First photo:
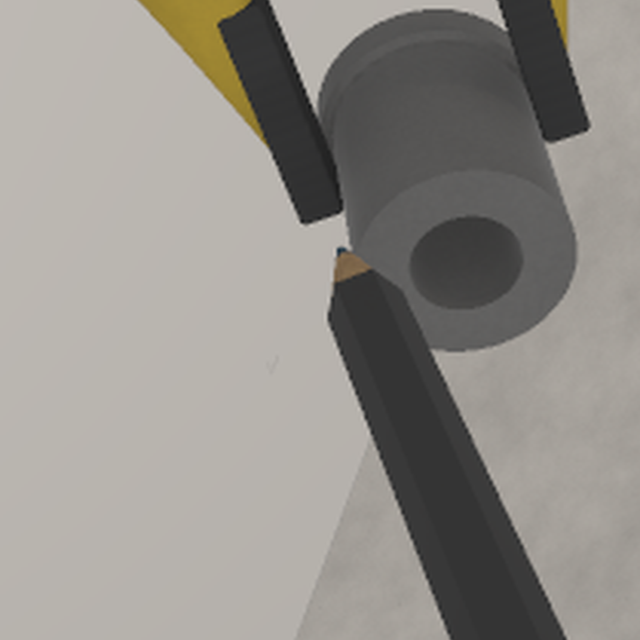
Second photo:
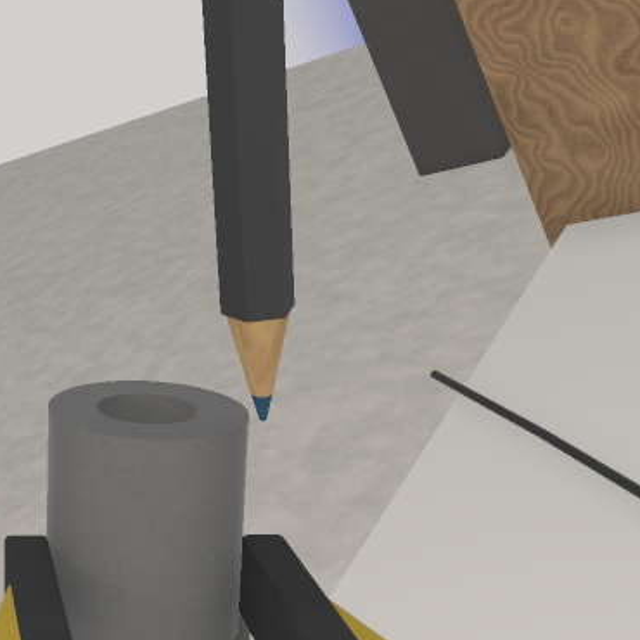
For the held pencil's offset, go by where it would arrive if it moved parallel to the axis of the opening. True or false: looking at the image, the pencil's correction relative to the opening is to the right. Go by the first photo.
True
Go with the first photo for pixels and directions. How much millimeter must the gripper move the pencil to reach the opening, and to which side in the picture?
12.8 mm to the right
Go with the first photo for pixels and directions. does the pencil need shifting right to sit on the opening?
yes
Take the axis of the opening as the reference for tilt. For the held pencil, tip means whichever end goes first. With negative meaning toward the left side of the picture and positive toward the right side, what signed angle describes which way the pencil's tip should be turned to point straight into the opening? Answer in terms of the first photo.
+6°
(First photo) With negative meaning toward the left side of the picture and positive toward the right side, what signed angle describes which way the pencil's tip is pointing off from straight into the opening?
-6°
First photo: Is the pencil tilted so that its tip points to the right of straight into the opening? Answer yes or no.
no
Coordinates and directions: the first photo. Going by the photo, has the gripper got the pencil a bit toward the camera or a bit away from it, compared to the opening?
A bit toward the camera, 6.0 mm.
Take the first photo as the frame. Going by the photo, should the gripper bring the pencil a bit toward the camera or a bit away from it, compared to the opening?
A bit away from the camera, 6.0 mm.
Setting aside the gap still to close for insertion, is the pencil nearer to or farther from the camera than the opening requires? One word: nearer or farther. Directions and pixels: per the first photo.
nearer
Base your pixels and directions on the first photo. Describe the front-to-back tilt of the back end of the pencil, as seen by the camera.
Leaning toward the camera
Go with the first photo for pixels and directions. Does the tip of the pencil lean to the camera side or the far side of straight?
It leans to the far side, by 8°.
